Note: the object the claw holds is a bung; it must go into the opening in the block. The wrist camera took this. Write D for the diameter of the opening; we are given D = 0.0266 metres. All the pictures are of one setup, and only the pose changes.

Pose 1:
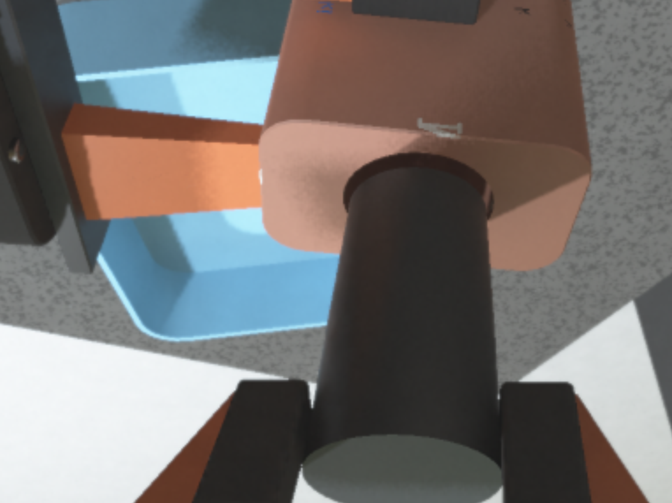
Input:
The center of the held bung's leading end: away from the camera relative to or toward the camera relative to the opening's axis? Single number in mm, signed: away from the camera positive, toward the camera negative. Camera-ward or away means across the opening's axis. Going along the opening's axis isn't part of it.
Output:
0.0
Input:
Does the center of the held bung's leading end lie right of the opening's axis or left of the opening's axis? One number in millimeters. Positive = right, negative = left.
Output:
0.0
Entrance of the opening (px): [418, 202]

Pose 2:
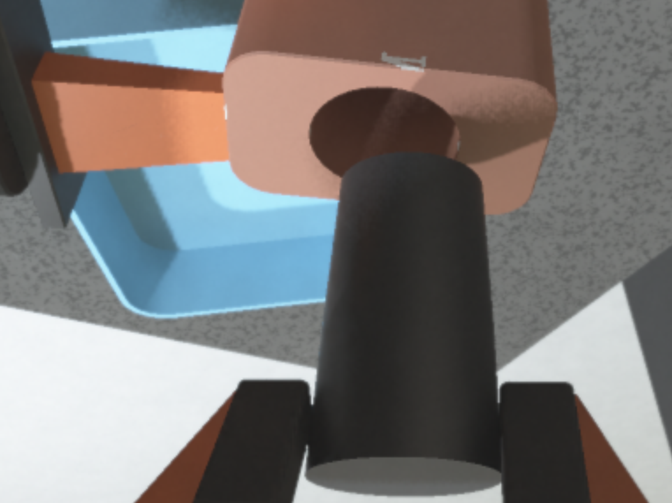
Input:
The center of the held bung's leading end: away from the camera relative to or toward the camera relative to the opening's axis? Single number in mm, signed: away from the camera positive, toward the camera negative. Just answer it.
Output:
+0.6
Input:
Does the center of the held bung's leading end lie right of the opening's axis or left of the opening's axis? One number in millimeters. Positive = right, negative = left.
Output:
+5.3
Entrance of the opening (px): [384, 141]
